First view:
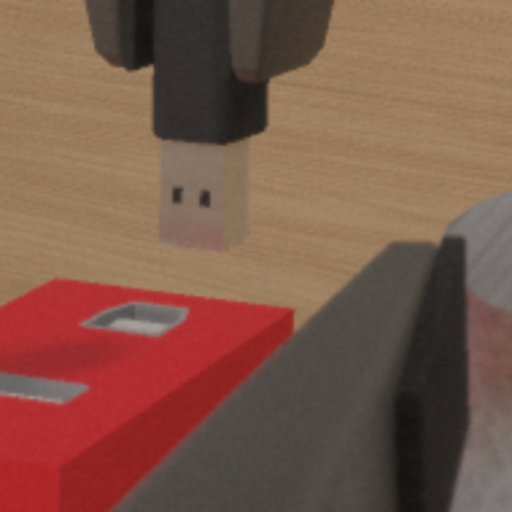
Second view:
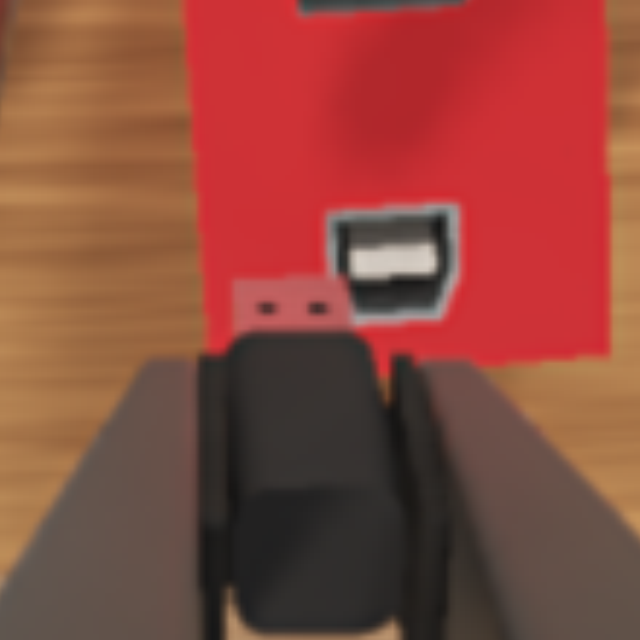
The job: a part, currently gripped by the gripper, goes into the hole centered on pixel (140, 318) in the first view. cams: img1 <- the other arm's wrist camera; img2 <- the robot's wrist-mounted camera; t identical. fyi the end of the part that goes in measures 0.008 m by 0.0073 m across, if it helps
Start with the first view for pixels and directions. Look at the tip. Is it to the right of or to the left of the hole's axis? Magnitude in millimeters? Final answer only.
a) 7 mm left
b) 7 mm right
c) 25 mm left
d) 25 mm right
b
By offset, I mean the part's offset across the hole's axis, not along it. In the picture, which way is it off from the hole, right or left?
right
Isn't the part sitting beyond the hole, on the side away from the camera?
No
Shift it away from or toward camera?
Away
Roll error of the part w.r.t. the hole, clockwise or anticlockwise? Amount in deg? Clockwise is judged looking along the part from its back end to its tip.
clockwise, 4 degrees
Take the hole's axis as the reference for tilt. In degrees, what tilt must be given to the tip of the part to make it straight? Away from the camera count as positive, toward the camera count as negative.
+2°
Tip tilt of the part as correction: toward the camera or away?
As correction, the tip should be tilted 2° away from the camera.
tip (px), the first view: [208, 240]
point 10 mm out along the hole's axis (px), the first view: [140, 231]
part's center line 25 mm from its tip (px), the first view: [212, 17]
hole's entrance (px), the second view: [394, 265]
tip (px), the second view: [287, 322]
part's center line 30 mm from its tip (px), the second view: [314, 529]
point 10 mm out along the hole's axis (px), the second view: [405, 315]
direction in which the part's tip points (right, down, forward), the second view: [-0.02, -0.23, 0.97]
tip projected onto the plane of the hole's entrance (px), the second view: [282, 273]
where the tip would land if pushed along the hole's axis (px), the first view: [208, 326]
